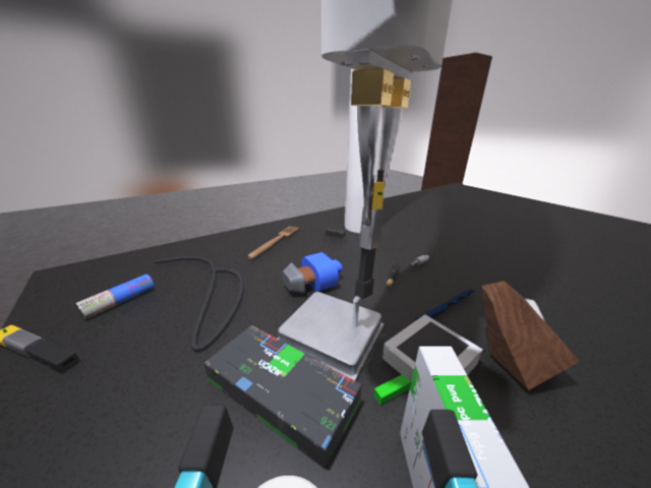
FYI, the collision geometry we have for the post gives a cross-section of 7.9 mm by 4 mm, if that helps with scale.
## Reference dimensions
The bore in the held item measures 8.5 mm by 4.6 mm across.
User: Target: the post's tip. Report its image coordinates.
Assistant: x=356, y=299
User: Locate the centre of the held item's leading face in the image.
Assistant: x=363, y=294
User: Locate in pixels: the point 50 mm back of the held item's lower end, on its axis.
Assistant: x=369, y=237
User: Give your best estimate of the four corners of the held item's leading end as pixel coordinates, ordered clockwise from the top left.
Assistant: x=354, y=295, x=364, y=290, x=372, y=294, x=362, y=299
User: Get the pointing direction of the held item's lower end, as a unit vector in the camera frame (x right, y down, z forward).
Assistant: [-0.05, 0.94, 0.32]
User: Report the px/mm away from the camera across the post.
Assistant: 0.7
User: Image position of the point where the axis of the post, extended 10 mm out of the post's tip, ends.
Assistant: x=357, y=289
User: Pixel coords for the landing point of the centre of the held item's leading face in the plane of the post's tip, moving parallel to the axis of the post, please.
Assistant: x=363, y=299
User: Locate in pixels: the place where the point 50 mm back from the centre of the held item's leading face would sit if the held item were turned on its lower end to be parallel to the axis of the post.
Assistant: x=368, y=240
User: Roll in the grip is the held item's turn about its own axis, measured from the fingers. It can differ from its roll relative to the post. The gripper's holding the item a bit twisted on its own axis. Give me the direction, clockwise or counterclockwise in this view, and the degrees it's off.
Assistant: Clockwise, 17°
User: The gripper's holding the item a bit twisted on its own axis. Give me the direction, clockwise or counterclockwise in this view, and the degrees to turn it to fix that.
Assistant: Counterclockwise, 17°
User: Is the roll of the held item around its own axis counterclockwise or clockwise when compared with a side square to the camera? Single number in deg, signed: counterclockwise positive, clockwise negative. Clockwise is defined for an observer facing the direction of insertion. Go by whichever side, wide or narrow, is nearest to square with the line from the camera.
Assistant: -36
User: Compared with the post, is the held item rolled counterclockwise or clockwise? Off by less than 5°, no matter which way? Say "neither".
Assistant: clockwise
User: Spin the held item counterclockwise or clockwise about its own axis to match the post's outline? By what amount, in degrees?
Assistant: counterclockwise, 17°
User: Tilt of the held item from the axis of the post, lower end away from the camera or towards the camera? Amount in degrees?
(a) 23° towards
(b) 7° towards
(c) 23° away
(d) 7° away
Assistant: b
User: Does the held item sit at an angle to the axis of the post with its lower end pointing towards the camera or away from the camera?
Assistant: towards
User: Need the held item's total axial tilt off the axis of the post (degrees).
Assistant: 7°
